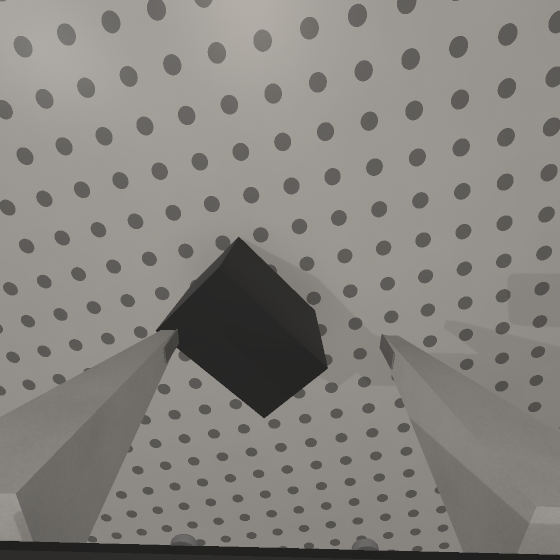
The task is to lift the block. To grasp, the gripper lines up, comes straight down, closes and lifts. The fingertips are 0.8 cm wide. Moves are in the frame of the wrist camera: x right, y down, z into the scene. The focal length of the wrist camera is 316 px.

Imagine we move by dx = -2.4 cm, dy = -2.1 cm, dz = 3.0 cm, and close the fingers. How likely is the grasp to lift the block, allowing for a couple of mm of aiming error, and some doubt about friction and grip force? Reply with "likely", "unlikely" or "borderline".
unlikely

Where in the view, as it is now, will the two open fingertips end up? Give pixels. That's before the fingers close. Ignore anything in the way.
(154, 291) and (324, 294)

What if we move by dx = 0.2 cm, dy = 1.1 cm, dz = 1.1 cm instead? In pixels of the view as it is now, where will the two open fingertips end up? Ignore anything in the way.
(188, 352) and (376, 356)

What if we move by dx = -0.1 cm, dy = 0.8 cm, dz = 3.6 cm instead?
(195, 337) and (359, 341)

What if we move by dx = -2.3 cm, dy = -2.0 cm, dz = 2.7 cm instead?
(153, 293) and (326, 297)

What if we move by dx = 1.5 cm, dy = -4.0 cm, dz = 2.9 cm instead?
(220, 259) and (391, 263)

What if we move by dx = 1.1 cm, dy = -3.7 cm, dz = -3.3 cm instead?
(180, 258) and (435, 264)

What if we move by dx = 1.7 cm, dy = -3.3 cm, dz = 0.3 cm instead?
(213, 270) and (412, 274)

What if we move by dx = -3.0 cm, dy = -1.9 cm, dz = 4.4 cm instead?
(153, 293) and (312, 297)

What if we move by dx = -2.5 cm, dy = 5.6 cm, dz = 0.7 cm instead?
(134, 440) and (327, 444)
